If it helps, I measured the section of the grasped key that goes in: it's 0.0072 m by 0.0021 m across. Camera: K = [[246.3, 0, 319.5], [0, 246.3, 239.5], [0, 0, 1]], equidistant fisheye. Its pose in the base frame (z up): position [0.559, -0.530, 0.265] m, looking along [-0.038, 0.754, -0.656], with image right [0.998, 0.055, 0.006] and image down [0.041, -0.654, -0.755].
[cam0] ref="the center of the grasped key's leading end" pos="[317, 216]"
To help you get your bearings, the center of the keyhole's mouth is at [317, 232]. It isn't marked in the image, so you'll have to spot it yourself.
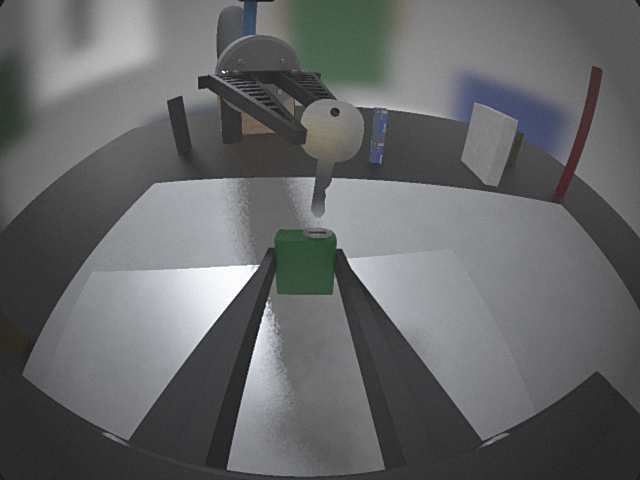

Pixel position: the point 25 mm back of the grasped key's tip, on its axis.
[326, 160]
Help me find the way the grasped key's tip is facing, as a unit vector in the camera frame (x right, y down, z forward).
[-0.15, 0.92, 0.37]
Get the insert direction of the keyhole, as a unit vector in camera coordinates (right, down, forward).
[-0.04, 0.93, 0.38]
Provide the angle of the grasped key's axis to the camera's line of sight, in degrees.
73.7
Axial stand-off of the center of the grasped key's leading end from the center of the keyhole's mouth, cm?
0.61 cm
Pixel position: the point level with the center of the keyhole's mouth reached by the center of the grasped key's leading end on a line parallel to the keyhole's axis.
[317, 229]
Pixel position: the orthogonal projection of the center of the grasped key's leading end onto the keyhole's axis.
[318, 219]
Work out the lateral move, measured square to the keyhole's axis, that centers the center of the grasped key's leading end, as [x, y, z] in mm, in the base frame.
[0.4, -3.3, 1.1]
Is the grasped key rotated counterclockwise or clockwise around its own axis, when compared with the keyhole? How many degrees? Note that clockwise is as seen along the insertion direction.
Can't tell exactly from this view: probably between 17.0 deg clockwise and 12.0 deg counterclockwise. A closer look or another angle would help.
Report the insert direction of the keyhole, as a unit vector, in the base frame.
[-0.02, -0.32, -0.95]
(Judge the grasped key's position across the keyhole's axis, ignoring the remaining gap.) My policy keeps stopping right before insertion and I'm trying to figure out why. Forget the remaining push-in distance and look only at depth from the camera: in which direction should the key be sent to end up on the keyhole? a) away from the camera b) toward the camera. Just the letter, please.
b
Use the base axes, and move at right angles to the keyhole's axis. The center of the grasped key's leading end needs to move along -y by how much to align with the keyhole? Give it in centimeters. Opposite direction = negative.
0.33
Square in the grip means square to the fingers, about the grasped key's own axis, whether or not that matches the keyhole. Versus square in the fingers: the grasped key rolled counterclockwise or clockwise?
Clockwise
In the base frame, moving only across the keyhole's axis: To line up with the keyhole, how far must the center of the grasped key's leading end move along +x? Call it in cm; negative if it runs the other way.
0.04
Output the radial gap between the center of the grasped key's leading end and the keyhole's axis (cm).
0.35
